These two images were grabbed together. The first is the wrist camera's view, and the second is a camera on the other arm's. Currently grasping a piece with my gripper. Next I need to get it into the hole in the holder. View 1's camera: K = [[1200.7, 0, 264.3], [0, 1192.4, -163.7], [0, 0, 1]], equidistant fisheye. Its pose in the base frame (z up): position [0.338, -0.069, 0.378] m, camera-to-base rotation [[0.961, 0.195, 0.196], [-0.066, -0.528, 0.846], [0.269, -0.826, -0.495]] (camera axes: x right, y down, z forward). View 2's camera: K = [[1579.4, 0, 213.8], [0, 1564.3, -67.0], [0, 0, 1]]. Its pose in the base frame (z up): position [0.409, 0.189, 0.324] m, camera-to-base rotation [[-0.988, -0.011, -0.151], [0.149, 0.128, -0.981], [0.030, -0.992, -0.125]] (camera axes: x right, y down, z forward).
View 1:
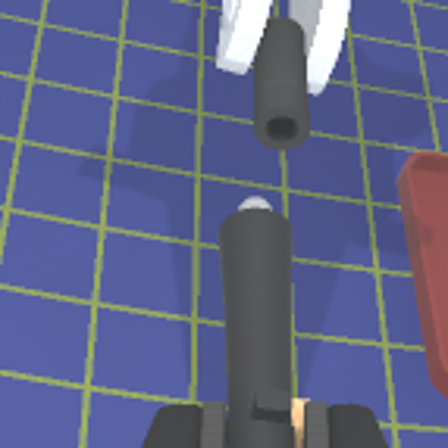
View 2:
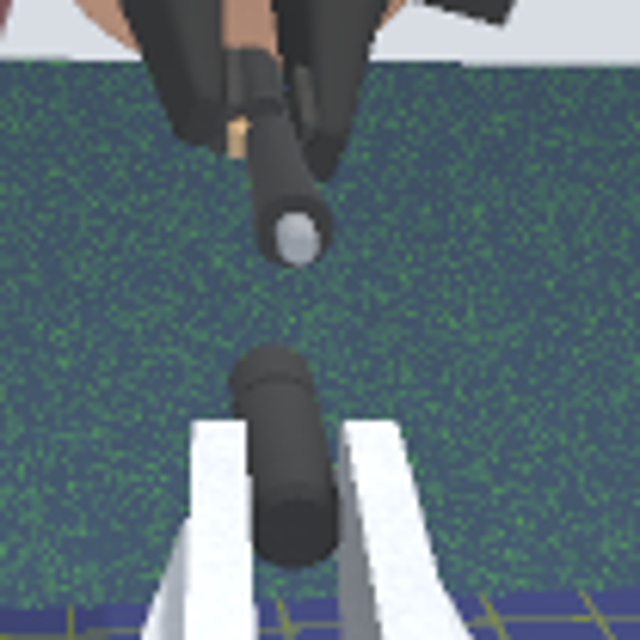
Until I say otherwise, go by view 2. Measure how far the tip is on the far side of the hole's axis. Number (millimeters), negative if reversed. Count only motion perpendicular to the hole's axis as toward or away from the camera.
-2

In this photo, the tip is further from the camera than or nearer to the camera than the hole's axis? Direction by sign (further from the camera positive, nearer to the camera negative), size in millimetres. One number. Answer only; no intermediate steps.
-2

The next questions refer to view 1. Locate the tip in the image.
[254, 207]

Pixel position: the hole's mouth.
[281, 129]

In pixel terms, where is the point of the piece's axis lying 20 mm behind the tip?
[258, 326]

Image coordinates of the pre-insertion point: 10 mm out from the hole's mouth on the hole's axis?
[283, 175]

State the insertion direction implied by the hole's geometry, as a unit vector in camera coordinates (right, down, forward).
[0.00, -0.42, 0.91]

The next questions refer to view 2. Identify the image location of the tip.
[299, 249]

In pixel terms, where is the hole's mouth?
[270, 381]

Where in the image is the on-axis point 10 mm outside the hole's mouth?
[262, 332]

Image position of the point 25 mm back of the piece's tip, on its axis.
[274, 163]

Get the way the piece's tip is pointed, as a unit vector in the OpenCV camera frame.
[0.07, 0.23, -0.97]

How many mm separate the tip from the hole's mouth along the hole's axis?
22 mm

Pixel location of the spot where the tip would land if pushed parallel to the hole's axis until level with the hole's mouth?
[323, 346]

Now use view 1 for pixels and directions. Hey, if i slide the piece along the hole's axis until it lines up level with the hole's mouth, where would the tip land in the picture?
[255, 102]

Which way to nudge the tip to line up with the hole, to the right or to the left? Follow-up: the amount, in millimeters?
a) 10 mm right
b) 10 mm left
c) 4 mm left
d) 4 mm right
d
